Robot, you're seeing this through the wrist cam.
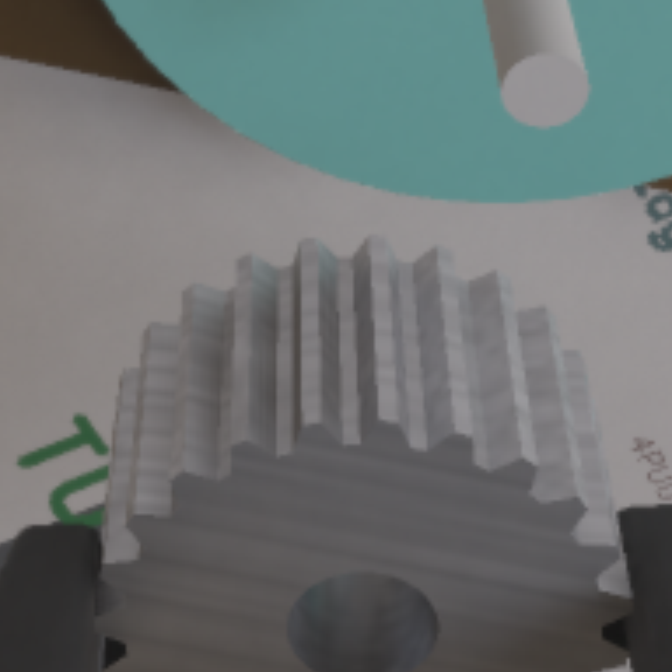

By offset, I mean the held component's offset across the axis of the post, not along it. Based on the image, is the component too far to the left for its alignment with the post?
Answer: Yes
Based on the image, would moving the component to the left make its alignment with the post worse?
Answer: Yes
